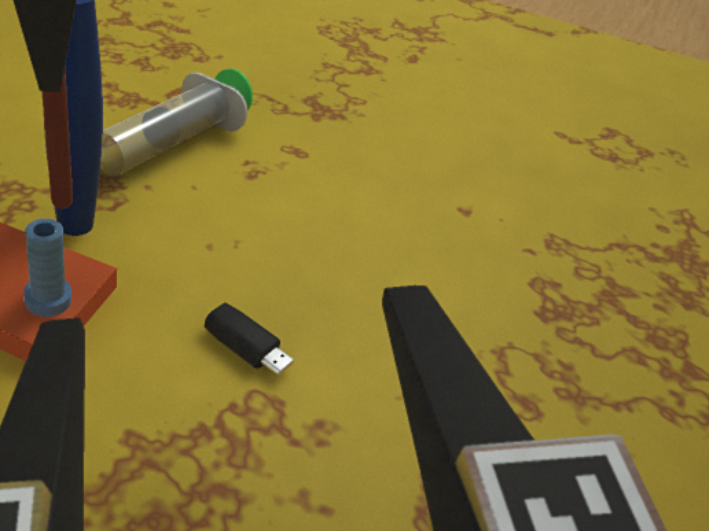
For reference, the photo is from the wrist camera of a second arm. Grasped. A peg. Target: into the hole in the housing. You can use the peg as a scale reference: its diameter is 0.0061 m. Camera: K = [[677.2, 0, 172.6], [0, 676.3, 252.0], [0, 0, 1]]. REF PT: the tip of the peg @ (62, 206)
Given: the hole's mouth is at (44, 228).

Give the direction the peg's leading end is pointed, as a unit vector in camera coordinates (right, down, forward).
[-0.05, 0.73, 0.68]
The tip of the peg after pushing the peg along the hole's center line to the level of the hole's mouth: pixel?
(63, 229)
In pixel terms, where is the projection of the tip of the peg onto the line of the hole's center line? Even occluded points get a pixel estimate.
(42, 205)
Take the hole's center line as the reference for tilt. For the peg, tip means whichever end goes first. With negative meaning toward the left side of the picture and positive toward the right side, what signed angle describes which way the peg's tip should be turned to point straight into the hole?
-2°
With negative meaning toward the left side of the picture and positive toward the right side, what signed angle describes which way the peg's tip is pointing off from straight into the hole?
+2°
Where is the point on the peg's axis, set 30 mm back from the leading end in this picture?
(55, 114)
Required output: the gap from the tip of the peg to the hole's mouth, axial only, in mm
8 mm
